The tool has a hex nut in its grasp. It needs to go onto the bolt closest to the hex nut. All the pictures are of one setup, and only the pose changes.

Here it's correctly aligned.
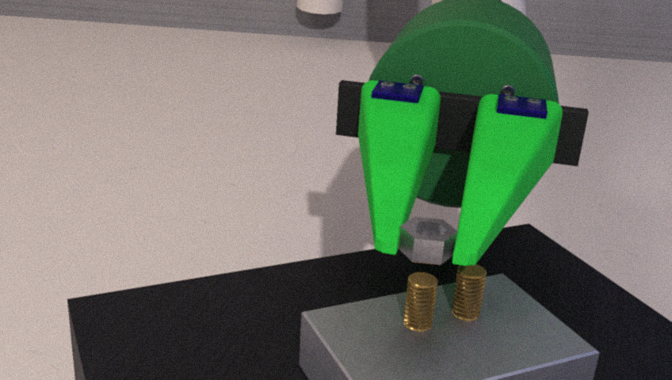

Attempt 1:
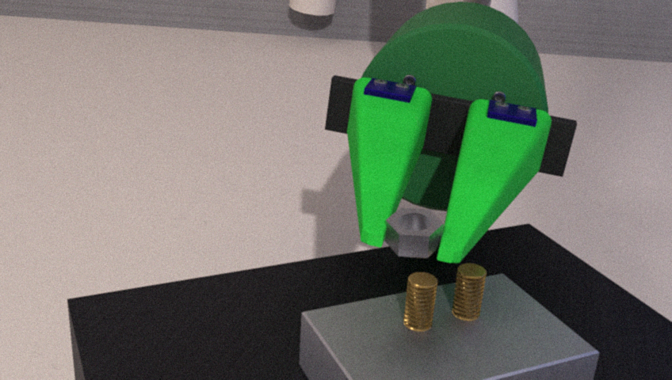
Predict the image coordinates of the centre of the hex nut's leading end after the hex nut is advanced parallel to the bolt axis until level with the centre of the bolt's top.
[409, 276]
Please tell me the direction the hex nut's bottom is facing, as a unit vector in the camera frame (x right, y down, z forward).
[0.00, 0.87, 0.50]

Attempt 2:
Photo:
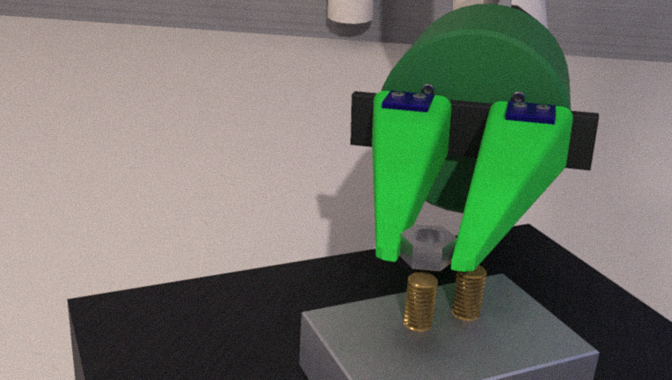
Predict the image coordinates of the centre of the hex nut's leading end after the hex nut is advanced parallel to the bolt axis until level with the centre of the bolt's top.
[425, 272]
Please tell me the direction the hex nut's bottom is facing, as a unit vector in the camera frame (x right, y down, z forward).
[-0.02, 0.92, 0.40]
